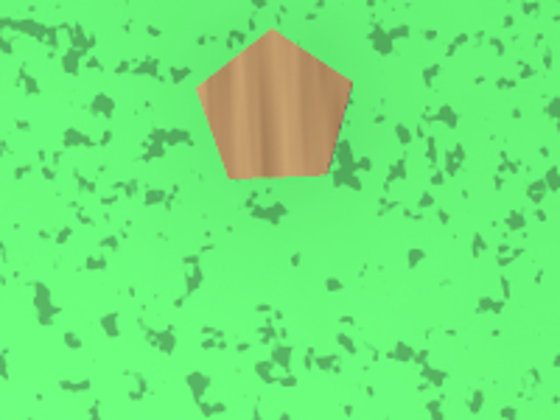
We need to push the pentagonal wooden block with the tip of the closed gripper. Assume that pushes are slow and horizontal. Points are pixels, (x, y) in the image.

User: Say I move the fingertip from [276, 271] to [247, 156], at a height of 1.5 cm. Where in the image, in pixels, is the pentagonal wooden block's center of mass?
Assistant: [277, 111]

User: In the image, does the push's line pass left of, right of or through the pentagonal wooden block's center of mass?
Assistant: Left of it

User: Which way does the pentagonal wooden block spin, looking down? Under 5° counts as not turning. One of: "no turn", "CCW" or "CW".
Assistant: CW
